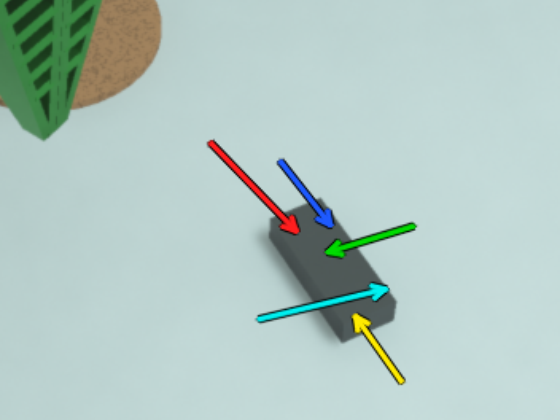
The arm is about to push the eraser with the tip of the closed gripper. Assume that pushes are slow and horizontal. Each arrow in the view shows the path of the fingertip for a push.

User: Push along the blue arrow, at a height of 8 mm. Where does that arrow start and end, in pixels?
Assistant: From (280, 161) to (330, 225)

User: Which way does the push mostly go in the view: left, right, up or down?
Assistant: down

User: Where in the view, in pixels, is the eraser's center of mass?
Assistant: (331, 268)

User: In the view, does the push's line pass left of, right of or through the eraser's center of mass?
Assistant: Right of it

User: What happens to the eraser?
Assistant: It slides, and turns clockwise by about 10° (seen from above).
